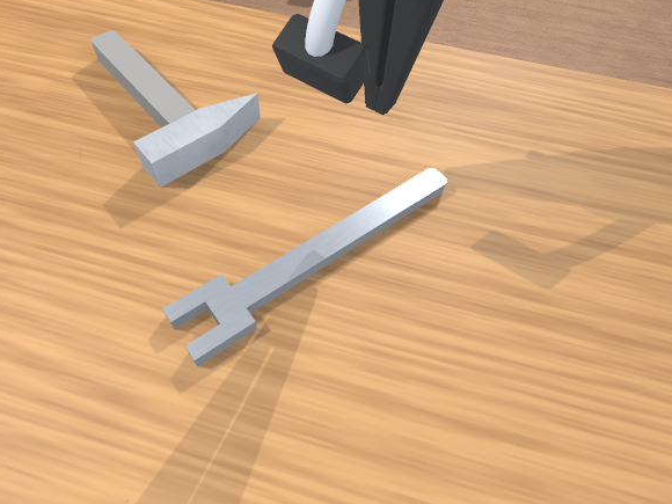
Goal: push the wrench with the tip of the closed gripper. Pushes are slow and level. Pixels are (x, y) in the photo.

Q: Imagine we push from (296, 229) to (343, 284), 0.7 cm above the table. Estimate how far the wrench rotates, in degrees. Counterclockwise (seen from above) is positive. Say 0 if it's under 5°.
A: -15
